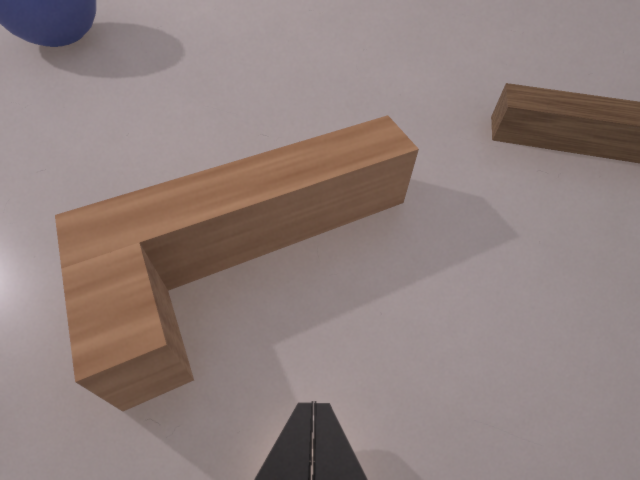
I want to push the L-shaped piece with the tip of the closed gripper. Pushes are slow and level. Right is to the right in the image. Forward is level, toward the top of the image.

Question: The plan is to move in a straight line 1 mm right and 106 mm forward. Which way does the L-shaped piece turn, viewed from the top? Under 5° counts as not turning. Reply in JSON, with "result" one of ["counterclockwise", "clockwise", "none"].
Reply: {"result": "counterclockwise"}
